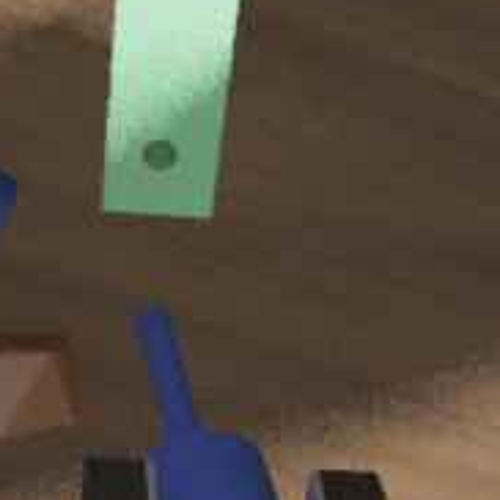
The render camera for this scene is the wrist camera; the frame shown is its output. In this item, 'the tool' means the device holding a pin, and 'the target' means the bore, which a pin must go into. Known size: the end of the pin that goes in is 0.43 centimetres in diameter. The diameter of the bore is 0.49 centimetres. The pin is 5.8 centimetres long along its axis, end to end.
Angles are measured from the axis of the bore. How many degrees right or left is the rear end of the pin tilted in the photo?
11° right.
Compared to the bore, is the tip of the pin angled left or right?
Left.
